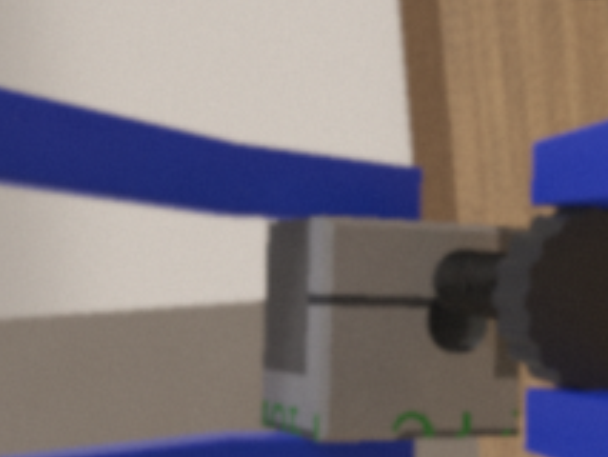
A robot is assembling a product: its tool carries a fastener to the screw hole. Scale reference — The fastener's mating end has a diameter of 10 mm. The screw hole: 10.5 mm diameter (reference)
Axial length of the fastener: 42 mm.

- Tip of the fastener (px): (460, 280)
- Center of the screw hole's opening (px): (457, 320)
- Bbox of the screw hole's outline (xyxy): [426, 285, 488, 354]
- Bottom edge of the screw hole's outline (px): (456, 354)
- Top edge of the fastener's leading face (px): (462, 248)
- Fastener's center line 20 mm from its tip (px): (524, 289)
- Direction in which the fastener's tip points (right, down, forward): [-0.50, -0.08, 0.86]
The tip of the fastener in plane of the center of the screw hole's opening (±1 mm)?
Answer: Yes
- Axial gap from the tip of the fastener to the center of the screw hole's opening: 0 mm
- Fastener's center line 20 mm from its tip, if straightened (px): (524, 281)
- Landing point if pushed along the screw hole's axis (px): (459, 280)
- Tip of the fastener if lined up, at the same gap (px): (459, 320)
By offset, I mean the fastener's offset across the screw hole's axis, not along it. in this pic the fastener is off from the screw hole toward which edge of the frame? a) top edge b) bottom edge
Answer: a
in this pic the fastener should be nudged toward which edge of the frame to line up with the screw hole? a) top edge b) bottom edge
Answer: b
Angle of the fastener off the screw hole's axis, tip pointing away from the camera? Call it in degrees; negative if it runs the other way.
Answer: 0
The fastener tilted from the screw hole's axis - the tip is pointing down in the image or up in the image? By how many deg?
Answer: 3° up
